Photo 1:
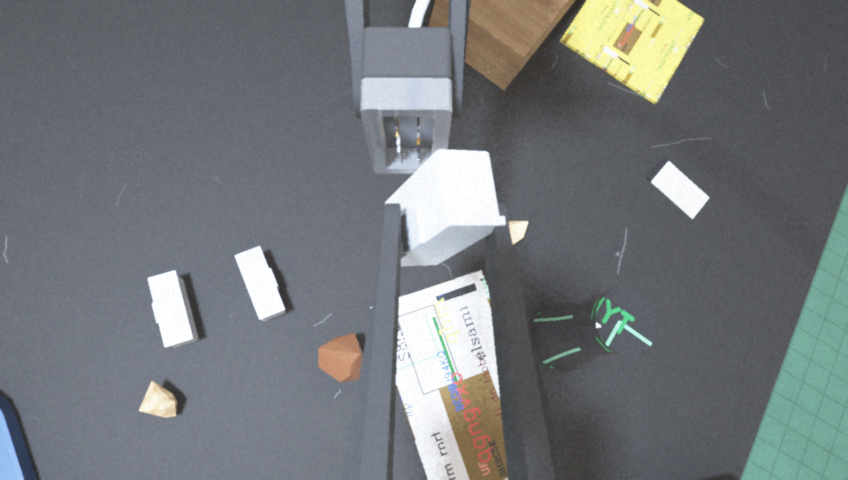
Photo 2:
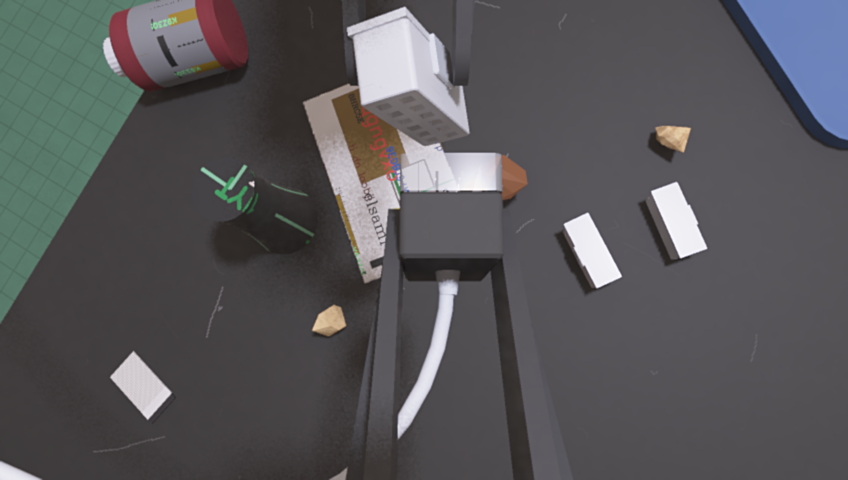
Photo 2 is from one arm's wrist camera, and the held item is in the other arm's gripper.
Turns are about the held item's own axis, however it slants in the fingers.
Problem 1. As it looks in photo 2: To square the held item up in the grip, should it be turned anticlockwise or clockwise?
clockwise

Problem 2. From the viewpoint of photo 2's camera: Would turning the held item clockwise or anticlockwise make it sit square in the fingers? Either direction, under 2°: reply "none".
clockwise
